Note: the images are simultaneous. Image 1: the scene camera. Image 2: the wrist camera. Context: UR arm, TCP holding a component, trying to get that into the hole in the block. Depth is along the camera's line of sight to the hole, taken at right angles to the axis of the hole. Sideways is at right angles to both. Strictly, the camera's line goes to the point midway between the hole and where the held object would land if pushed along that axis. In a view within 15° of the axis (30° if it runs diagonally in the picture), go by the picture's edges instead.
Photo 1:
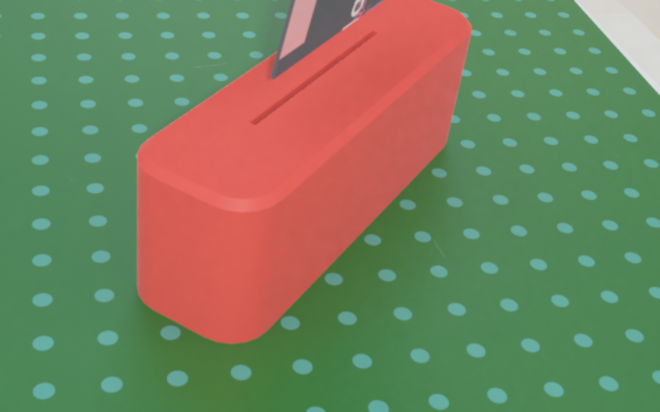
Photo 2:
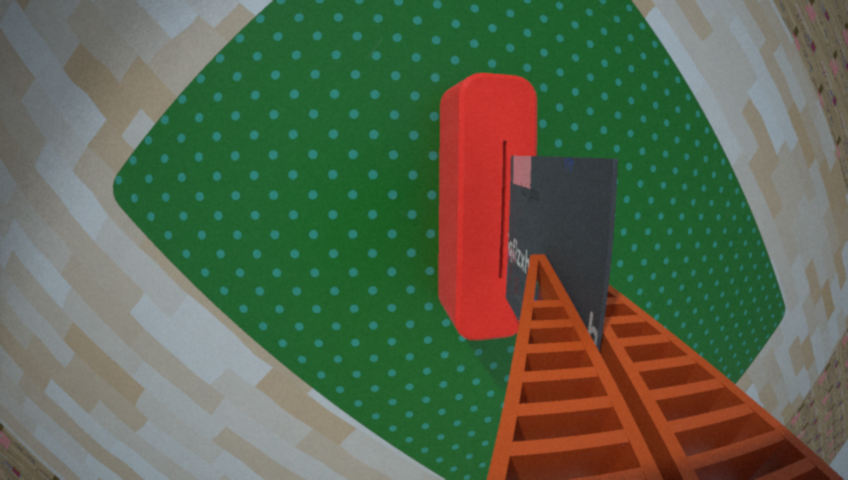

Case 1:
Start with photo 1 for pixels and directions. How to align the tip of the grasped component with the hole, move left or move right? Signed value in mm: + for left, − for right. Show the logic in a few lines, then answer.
Tip at (336, 32), hole at (319, 72)
Gap along the axis ≈ 8.2 mm
Pushed straight in, it lands at (332, 64)
Its miss has a component of 11.9 px right
Scale that way ≈ 4.36 px/mm
Offset = 11.9 / 4.36 = 2.7 mm
Answer: 2.7

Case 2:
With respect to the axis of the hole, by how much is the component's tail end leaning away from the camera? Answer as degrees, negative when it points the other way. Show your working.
If it were straight, the component would be seen about 63° from end-on
It's seen about 58° from end-on
Its tail end leans 63 - 58 = 5° closer to the camera, so its tip points farther from the camera
Answer: -5

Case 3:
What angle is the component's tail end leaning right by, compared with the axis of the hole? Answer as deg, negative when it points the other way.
8

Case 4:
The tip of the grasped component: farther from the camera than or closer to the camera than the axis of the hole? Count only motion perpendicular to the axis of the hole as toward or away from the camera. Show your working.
Photo 1: tip at (336, 32), hole at (319, 72)
Photo 2: tip at (509, 228), hole at (503, 211)
Let g be the gap along the axis, d the offset away from photo 1's camera, and s the offset to the right in photo 1
s ≈ 2.7 mm
In photo 1 it looks 9.4 mm out along the axis: 0.87 g + 0.5 d = 9.4
In photo 2 it looks 5.2 mm across the axis (down is positive): 0.67 d + 0.74 s = 5.2
Solving: g = 8.1 mm, d = 4.8 mm
Answer: Farther
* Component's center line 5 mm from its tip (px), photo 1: (342, 14)
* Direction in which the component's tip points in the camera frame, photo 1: [-0.25, 0.71, 0.66]
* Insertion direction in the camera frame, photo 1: [-0.12, 0.79, 0.61]
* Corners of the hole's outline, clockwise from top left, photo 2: (503, 142), (506, 142), (502, 276), (499, 276)
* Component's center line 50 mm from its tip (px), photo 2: (548, 262)
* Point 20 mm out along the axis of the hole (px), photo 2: (523, 219)
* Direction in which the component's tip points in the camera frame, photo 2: [-0.02, -0.18, 0.98]
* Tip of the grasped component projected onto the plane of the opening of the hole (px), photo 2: (502, 224)
